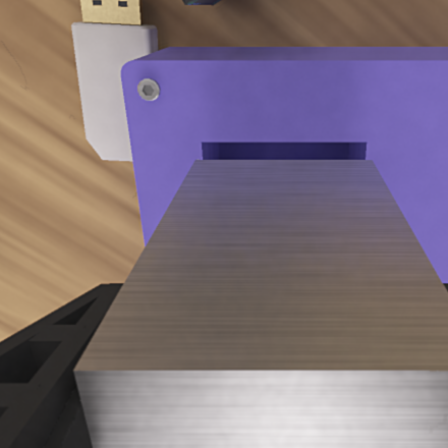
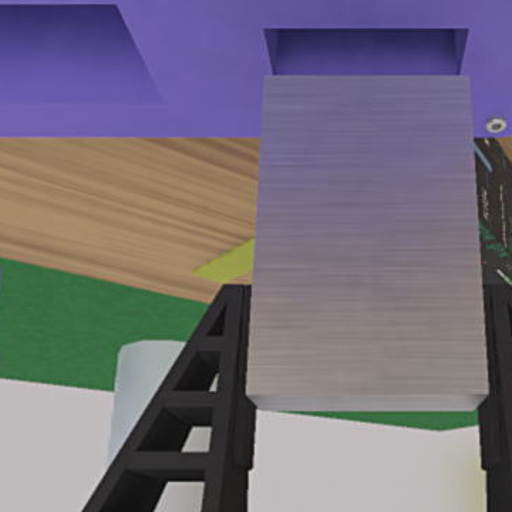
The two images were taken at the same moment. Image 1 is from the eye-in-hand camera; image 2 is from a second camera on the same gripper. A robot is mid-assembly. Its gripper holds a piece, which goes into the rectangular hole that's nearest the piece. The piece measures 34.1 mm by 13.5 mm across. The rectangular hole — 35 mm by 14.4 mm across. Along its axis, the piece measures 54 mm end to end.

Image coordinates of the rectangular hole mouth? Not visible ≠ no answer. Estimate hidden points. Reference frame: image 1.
[284, 174]
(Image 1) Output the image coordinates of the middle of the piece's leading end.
[283, 191]
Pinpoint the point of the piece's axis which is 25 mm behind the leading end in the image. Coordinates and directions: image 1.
[283, 257]
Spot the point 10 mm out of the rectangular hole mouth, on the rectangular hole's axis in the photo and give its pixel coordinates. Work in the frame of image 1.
[284, 191]
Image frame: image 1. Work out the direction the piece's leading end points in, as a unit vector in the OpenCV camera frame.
[0.00, -0.40, 0.92]
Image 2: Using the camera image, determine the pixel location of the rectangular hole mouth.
[366, 58]
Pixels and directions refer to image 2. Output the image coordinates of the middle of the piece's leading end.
[366, 101]
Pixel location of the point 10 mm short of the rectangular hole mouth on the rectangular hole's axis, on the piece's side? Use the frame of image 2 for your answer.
[366, 105]
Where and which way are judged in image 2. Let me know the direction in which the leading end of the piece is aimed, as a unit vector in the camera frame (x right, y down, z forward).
[0.00, -0.96, 0.29]
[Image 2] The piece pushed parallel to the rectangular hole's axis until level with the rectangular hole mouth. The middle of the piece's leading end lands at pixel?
[366, 57]
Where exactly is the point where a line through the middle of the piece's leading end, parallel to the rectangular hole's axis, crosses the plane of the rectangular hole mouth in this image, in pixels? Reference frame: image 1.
[283, 175]
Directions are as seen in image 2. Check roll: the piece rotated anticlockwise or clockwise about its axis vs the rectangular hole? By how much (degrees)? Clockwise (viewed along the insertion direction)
0°
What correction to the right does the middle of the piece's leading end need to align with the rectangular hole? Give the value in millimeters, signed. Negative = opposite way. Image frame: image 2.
-0.1
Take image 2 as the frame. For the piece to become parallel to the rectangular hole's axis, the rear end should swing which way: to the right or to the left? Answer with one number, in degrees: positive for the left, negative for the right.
0
